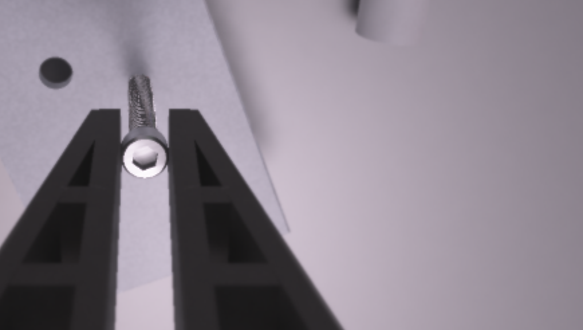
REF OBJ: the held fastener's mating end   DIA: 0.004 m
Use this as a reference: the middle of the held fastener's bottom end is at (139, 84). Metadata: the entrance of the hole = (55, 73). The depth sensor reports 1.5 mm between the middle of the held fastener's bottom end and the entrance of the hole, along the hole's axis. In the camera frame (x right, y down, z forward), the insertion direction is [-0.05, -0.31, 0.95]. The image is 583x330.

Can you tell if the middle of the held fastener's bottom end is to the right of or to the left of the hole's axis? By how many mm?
13 mm right
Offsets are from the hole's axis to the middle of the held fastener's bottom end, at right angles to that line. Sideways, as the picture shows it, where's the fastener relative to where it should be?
Too far right
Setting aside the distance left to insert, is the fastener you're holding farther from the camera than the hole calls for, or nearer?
Farther
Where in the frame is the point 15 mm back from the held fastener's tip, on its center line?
(142, 122)
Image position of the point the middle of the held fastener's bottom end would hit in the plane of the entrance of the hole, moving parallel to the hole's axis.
(139, 81)
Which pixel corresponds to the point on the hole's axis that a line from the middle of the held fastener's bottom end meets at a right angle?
(55, 76)
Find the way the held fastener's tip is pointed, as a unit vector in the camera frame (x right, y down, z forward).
[-0.03, -0.32, 0.95]
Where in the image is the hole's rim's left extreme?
(38, 72)
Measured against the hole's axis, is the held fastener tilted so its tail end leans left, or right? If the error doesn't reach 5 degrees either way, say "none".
none
